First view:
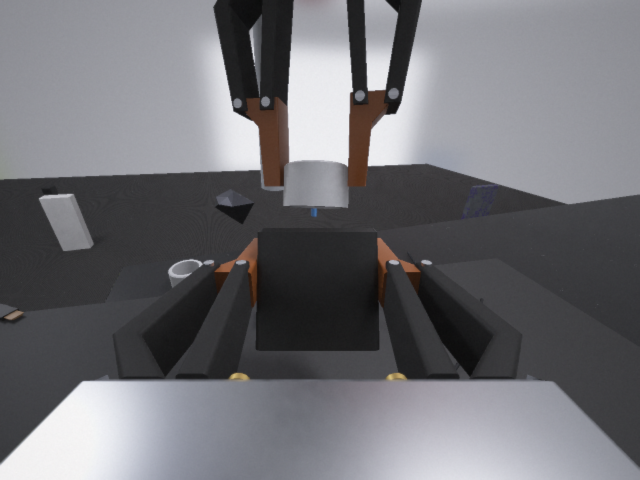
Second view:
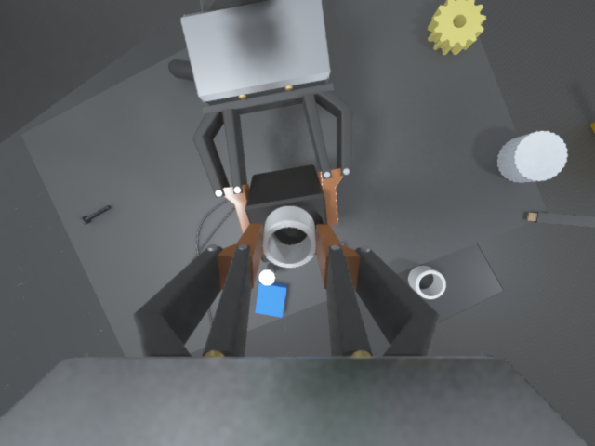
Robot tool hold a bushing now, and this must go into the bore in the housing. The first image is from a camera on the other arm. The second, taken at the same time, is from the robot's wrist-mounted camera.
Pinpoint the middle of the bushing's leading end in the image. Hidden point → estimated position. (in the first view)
[315, 207]
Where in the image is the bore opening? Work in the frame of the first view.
[306, 231]
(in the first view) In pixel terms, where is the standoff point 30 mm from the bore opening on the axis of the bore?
[306, 182]
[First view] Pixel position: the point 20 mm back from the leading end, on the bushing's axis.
[316, 171]
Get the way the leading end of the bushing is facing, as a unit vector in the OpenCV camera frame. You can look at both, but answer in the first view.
[-0.03, 1.00, 0.06]
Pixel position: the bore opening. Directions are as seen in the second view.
[298, 227]
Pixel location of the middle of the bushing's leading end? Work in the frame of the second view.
[289, 228]
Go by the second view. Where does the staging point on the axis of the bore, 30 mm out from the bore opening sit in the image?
[301, 253]
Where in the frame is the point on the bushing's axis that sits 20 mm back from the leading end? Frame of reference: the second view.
[289, 244]
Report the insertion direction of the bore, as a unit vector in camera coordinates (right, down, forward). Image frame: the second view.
[-0.06, -0.56, 0.83]
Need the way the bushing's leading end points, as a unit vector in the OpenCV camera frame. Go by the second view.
[-0.01, -0.45, 0.89]
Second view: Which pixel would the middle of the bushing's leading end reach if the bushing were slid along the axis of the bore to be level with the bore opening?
[289, 218]
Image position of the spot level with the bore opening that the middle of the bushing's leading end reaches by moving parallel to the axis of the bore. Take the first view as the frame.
[315, 230]
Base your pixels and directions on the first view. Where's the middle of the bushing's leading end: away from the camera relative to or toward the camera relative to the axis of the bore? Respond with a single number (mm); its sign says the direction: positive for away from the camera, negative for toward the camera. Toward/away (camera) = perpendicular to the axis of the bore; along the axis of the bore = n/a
-10.1
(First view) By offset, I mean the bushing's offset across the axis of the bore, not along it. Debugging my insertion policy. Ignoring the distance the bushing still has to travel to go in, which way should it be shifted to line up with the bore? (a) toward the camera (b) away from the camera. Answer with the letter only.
b
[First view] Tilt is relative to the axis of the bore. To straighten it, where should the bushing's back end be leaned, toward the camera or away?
It should be leaned away from the camera.
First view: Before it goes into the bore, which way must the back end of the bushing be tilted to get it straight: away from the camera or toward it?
The back end must be tilted 8° away from the camera.
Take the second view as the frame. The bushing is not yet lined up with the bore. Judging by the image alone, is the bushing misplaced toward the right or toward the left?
Toward the left
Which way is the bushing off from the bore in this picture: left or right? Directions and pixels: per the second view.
left
